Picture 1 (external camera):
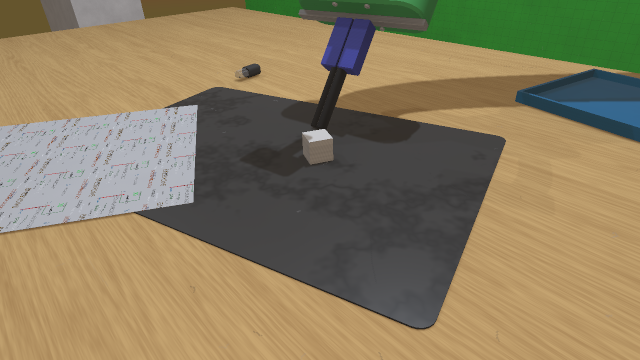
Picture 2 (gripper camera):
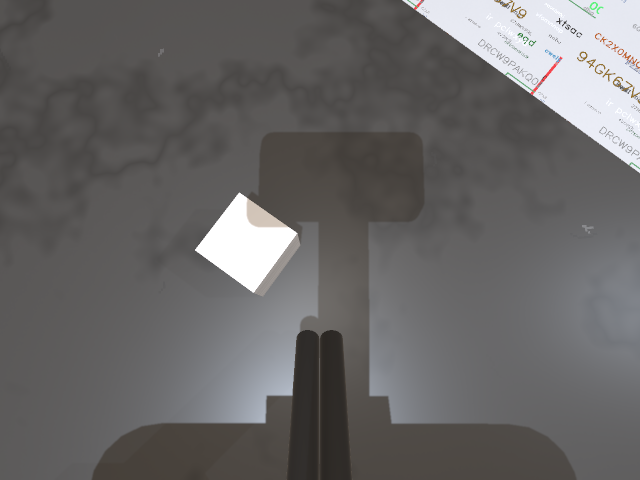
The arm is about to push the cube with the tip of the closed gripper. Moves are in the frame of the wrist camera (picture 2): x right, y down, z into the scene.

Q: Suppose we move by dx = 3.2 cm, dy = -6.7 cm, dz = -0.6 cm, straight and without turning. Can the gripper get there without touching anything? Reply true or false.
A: true
